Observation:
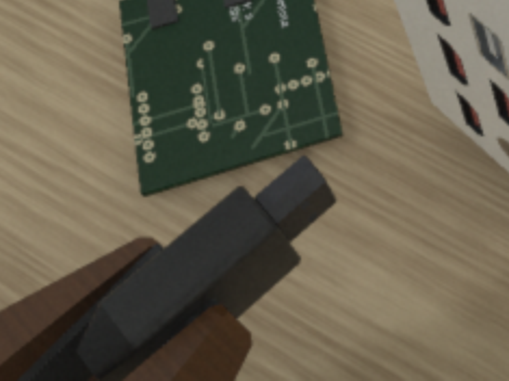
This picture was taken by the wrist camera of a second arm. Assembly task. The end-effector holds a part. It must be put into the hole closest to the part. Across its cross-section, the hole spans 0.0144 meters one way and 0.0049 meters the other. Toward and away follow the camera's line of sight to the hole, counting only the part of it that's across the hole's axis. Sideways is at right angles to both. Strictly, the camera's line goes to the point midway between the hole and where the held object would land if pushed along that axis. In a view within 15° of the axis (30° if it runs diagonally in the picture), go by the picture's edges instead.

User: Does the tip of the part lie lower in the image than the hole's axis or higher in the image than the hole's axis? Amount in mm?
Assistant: higher, 1 mm
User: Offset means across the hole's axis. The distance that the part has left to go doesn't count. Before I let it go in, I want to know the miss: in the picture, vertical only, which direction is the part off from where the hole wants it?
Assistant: Up
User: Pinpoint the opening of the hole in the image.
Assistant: (454, 63)
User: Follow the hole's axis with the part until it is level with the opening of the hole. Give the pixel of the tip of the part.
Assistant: (449, 60)
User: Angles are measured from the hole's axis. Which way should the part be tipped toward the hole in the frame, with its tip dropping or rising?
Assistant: rising
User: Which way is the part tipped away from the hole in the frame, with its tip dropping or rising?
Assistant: dropping
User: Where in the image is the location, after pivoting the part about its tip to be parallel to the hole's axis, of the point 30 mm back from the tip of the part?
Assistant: (155, 338)
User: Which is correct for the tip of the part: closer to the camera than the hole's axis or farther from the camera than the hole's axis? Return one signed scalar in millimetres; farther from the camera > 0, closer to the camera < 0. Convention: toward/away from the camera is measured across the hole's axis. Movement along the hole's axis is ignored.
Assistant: 2
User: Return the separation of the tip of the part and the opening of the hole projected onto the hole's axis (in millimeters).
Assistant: 26 mm
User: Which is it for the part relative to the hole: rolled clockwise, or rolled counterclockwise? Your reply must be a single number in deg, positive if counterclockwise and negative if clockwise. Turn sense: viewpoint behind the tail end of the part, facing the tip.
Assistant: -4
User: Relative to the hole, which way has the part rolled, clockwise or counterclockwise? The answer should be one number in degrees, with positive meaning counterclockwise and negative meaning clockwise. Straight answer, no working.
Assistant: -4
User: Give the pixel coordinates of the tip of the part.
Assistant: (323, 180)
